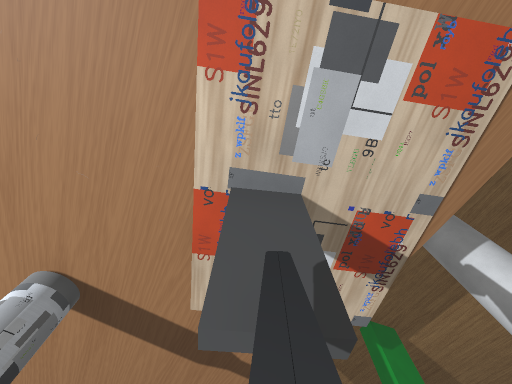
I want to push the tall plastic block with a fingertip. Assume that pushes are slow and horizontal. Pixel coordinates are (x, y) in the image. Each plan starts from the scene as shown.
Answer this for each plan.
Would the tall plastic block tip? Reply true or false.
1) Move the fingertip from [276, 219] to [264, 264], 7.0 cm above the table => true
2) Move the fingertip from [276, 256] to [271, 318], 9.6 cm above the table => true
